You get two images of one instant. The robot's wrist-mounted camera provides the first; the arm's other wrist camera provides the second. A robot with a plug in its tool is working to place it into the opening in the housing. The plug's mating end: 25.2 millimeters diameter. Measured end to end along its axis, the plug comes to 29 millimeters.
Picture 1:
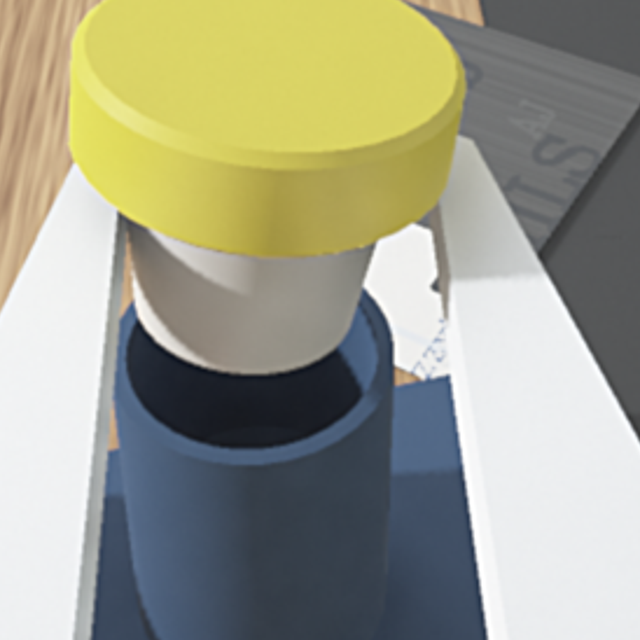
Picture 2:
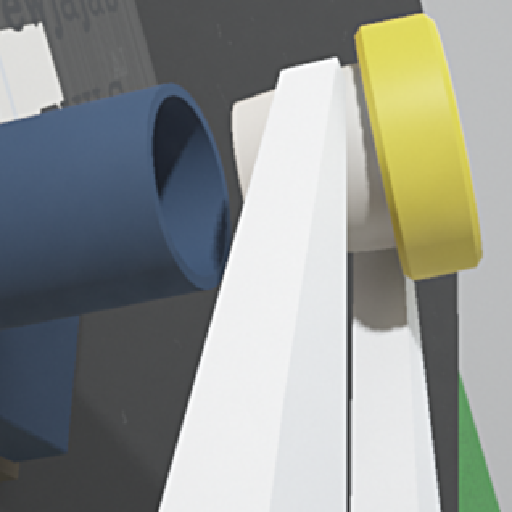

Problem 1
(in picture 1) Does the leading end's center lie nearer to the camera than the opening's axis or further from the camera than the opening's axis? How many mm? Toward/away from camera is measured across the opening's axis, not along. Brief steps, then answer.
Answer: Picture 1: leading end at [245, 298], opening at [252, 348]
Picture 2: leading end at [252, 179], opening at [192, 185]
Let g be the gap along the axis, d the offset away from picture 1's camera, and s the offset to the right in picture 1
s ≈ -0.5 mm
In picture 1 it looks 4.9 mm out along the axis: 0.68 g + 0.73 d = 4.9
In picture 2 it looks 8.1 mm out along the axis: 0.94 g + 0.25 d + 0.25 s = 8.1
Solving: g = 9.3 mm, d = -1.9 mm
=> Nearer, 1.9 mm
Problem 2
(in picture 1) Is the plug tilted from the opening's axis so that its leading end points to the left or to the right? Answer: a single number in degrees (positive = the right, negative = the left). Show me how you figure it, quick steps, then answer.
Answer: Leading end at [245, 298]
20 mm back along its center line: [263, 128]
If it were straight, that would be at [237, 141]
The difference has a component of 26.2 px to the right
At about 10.96 px/mm, that's 26.2 / 10.96 = 2.4 mm
Its back end leans asin(2.4 / 20) = 7° that way, so its leading end points to the left
=> -7
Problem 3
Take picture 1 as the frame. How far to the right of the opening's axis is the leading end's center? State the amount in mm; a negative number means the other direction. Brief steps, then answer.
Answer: Leading end at [245, 298], opening at [252, 348]
Gap along the axis ≈ 9.3 mm
Pushed straight in, it lands at [248, 363]
Its miss has a component of 4.7 px to the left
Scale that way ≈ 9.76 px/mm
Offset = 4.7 / 9.76 = 0.5 mm
=> -0.5
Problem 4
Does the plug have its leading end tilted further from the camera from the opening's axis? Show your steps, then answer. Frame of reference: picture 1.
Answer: If it were straight, the plug would be seen about 45° from end-on
It's seen about 51° from end-on
Its back end leans 51 - 45 = 6° further from the camera, so its leading end points nearer to the camera
=> No
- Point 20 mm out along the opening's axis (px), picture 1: [245, 203]
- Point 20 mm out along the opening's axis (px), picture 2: [327, 155]
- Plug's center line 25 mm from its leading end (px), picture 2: [430, 143]
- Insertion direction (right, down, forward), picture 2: [-0.96, 0.22, 0.18]
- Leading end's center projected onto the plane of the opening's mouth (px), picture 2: [189, 193]
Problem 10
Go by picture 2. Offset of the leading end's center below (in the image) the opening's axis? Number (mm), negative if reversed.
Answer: 1.0
